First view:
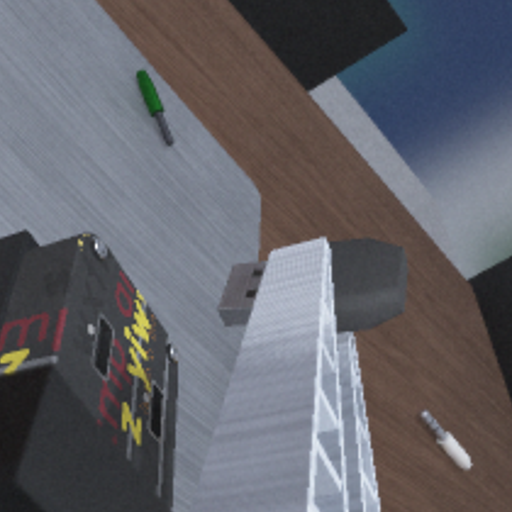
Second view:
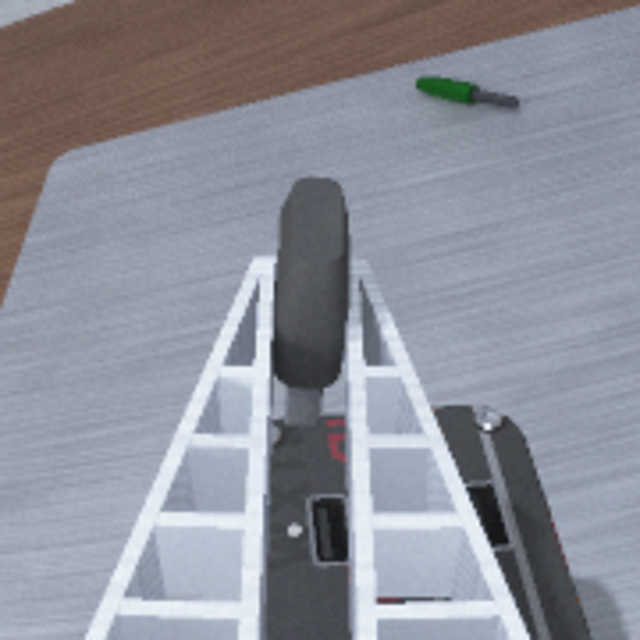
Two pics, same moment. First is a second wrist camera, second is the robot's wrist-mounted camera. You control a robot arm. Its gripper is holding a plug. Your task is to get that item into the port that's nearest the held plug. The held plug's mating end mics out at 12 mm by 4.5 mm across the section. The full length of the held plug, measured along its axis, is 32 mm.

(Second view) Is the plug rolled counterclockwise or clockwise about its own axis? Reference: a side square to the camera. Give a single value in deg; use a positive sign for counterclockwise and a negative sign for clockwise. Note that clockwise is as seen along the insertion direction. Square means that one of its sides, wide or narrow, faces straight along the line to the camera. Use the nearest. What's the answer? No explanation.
3
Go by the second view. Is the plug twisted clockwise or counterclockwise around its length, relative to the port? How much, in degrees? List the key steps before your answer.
Across its tip, its midline runs from (284, 386) to (319, 388)
Matched to the port, that would run from (284, 388) to (319, 386)
So it's rolled about 5° clockwise
=> clockwise, 5°
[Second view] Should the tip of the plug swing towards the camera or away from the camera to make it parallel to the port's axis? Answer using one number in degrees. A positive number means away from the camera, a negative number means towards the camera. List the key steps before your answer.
Tip at (302, 387)
30 mm back along its center line: (316, 228)
If it were straight, that would be at (300, 192)
The difference has a component of 31.2 px towards the camera
At about 4.91 px/mm, that's 31.2 / 4.91 = 6.4 mm
Its tail end leans asin(6.4 / 30) = 12° that way, so its tip points away from the camera
=> -12
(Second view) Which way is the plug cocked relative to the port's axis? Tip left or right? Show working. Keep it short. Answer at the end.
Tip at (302, 387)
30 mm back along its center line: (316, 228)
If it were straight, that would be at (300, 192)
The difference has a component of 16.1 px right
At about 8.97 px/mm, that's 16.1 / 8.97 = 1.8 mm
Its tail end leans asin(1.8 / 30) = 3° that way, so its tip points left
=> left
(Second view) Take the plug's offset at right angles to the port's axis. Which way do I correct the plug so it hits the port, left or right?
right
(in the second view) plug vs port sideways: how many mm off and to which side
4.0 mm, left
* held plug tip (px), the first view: (228, 294)
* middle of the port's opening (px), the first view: (103, 346)
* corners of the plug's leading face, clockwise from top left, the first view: (232, 263), (240, 281), (225, 327), (216, 309)
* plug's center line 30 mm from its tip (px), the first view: (393, 280)
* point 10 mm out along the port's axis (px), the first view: (148, 335)
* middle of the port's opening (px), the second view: (330, 529)
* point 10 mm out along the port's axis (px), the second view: (331, 483)
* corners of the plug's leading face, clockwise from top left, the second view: (285, 350), (319, 351), (319, 426), (283, 425)
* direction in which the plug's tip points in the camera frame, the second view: [-0.05, 0.75, 0.66]
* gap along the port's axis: 28.1 mm
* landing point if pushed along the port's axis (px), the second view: (303, 526)
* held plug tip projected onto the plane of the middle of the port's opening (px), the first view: (93, 330)
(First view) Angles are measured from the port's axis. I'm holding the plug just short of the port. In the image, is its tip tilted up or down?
Up
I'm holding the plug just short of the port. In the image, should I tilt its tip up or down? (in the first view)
Down
